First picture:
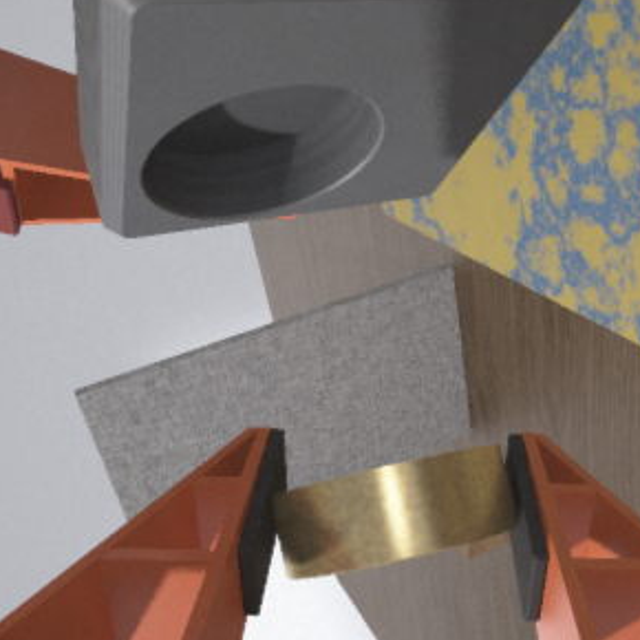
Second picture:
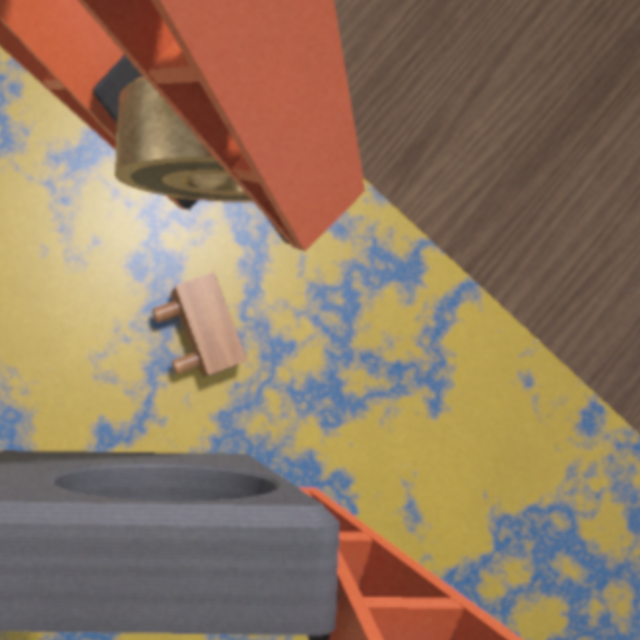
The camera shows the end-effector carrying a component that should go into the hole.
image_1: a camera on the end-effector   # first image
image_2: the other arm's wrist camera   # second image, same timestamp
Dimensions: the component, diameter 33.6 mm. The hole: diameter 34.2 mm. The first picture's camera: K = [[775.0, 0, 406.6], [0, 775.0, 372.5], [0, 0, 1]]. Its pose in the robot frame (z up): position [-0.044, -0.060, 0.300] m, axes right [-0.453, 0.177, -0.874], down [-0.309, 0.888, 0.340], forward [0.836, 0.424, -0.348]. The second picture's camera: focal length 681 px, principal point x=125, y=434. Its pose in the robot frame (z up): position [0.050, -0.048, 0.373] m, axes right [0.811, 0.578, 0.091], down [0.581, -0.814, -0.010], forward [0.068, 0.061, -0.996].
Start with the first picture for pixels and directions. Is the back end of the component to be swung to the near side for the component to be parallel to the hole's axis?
yes

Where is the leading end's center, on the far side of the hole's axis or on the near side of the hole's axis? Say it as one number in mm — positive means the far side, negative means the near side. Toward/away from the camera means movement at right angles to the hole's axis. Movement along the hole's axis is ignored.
9.8

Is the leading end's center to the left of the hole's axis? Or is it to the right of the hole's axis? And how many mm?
2.7 mm right

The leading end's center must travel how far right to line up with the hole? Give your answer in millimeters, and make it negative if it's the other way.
-2.7

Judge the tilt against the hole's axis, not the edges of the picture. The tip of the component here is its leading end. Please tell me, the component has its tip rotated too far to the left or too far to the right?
Too far to the right.

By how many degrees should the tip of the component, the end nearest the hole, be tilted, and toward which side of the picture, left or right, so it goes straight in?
5° to the left

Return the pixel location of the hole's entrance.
x=267, y=161

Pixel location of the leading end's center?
x=385, y=470

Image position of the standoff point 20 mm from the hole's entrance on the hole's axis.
x=308, y=290

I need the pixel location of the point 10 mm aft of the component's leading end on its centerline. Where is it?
x=401, y=539

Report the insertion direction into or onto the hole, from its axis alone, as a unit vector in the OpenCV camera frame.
[-0.31, -0.93, 0.17]

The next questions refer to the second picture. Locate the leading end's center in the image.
x=220, y=183

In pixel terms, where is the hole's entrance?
x=164, y=479

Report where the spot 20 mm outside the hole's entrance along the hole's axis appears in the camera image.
x=167, y=349

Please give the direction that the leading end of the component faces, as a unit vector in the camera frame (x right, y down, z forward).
[-0.07, 0.98, 0.17]

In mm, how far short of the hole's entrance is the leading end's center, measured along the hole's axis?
46.2 mm

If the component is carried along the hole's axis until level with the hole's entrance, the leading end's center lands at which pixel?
x=213, y=474

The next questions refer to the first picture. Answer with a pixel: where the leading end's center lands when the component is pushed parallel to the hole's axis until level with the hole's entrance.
x=293, y=185

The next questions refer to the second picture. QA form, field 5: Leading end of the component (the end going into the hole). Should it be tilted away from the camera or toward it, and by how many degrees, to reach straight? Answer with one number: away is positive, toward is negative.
-4°
